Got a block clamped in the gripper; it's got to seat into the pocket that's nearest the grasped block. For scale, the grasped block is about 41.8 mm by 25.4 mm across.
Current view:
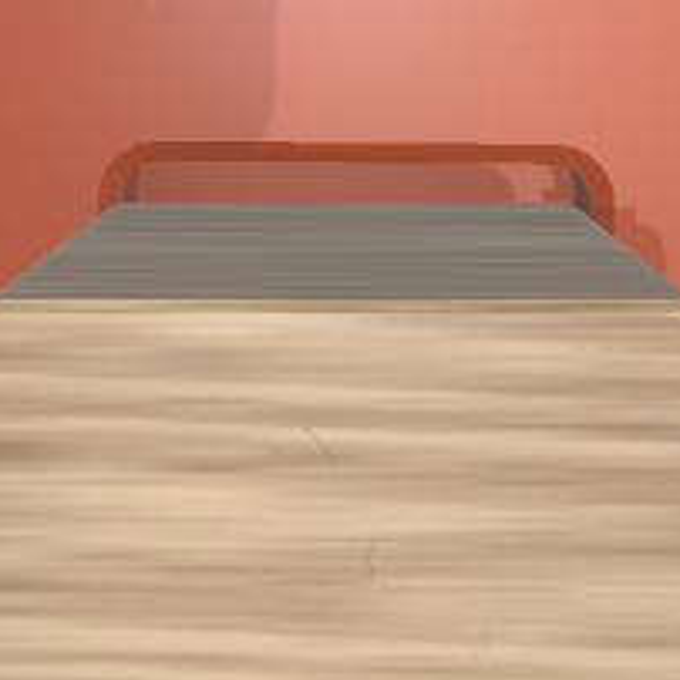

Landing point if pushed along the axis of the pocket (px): (343, 322)
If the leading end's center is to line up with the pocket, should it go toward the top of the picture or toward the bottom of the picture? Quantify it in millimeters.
Up, 1.2 mm
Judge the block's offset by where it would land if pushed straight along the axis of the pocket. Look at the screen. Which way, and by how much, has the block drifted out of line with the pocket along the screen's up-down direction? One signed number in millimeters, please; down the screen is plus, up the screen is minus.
+1.2 mm
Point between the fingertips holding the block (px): (340, 492)
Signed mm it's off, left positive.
1.1 mm
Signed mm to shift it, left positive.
-1.1 mm
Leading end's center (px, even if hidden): (343, 350)
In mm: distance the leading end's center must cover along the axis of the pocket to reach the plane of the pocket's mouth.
Unclear from nearly end-on: about 6 to 26 mm. A look from the side would settle it.
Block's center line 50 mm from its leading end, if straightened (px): (343, 519)
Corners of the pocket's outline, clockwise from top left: (119, 162), (593, 167), (587, 453), (119, 449)
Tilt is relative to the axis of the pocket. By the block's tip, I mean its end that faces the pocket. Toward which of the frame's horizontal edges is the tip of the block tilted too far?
Toward the bottom edge
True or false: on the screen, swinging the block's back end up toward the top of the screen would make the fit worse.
True
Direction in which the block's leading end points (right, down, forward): [0.00, -0.07, 1.00]
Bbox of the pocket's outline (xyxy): [119, 162, 593, 453]
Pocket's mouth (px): (355, 309)
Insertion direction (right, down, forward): [0.00, -0.11, 0.99]
